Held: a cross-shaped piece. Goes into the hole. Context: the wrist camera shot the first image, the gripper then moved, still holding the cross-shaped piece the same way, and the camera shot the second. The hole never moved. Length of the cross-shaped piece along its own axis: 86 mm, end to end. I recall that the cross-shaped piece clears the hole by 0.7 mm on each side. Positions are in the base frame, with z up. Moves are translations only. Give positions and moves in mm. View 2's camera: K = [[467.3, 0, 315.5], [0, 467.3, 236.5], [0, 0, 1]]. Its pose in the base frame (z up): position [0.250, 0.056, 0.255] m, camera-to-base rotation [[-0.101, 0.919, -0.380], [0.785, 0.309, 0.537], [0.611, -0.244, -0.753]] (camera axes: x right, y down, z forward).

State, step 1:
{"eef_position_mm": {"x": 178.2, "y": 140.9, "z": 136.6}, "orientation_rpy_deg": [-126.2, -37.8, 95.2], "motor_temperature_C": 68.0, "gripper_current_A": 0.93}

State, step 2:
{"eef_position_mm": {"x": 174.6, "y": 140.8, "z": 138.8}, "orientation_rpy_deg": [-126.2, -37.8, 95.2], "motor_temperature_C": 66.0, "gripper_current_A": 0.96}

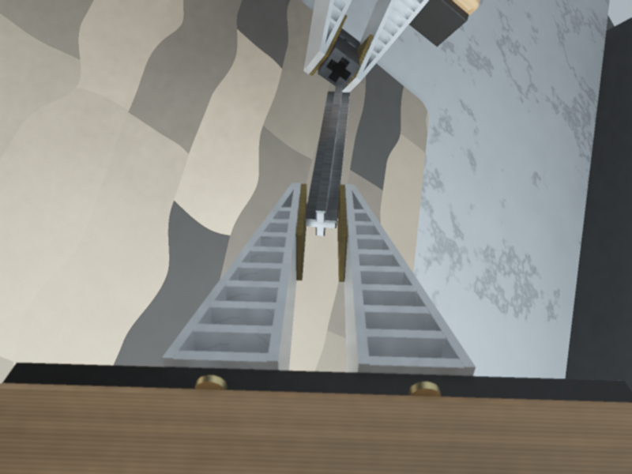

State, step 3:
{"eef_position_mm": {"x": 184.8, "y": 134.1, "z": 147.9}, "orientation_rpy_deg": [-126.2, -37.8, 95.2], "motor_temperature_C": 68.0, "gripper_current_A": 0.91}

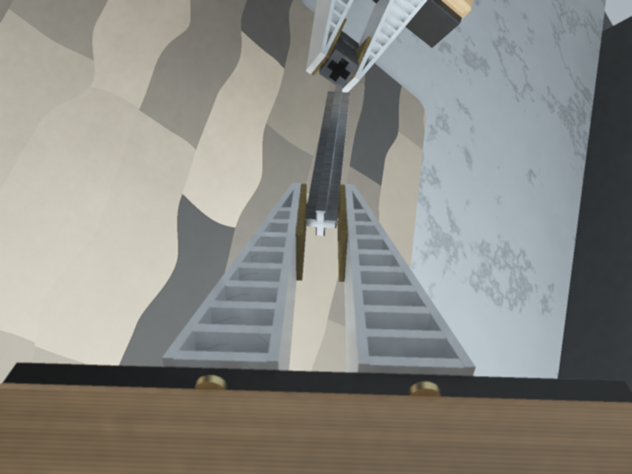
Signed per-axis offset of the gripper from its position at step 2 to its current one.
{"x": 10.2, "y": -6.7, "z": 9.1}
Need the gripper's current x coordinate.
184.8
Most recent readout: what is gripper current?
0.91 A
